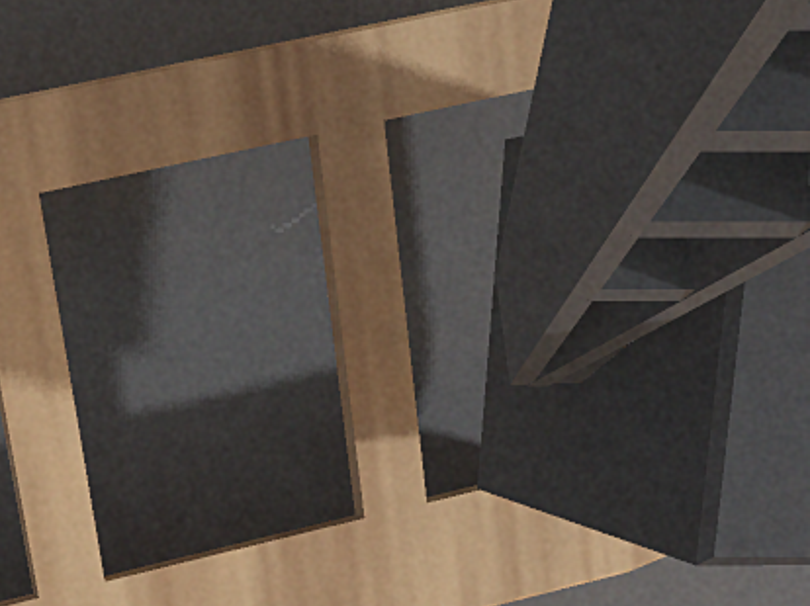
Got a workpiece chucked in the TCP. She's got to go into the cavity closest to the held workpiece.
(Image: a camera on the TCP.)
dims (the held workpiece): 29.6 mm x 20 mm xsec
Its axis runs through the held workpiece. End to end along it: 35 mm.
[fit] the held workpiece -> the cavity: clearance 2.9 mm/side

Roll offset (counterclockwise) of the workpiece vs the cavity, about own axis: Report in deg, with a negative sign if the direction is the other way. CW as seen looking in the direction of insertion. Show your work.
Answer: Across its leading end, its midline runs from [588, 479] to [619, 148]
Matched to the cavity, that would run from [620, 476] to [585, 151]
So it's rolled about 11° clockwise
Answer: -11
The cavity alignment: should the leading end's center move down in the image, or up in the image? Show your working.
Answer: Leading end at [603, 317], cavity at [534, 288]
Gap along the axis ≈ 10.0 mm
Pushed straight in, it lands at [532, 313]
Its miss has a component of 24.9 px down in the image
Scale that way ≈ 11.01 px/mm
Offset = 24.9 / 11.01 = 2.3 mm
Answer: up
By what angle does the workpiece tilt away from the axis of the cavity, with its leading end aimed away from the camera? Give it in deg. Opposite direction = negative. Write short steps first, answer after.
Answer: Leading end at [603, 317]
20 mm back along its center line: [743, 325]
If it were straight, that would be at [785, 329]
The difference has a component of 39.4 px toward the camera
At about 12.14 px/mm, that's 39.4 / 12.14 = 3.2 mm
Its back end leans asin(3.2 / 20) = 9° that way, so its leading end points away from the camera
Answer: 9
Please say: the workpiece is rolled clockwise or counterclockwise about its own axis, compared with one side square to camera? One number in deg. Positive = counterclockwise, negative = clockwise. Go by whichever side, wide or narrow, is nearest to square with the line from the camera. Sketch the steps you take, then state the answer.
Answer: Across its leading end, its midline runs from [588, 479] to [619, 148]
Square to the camera, that would run from [578, 479] to [629, 148]
So it's rolled about 3° counterclockwise
Answer: 3
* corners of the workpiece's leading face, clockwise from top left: [508, 148], [729, 147], [693, 479], [482, 480]
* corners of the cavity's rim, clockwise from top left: [383, 120], [646, 65], [672, 442], [426, 503]
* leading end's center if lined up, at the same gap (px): [606, 291]
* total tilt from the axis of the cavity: 9°
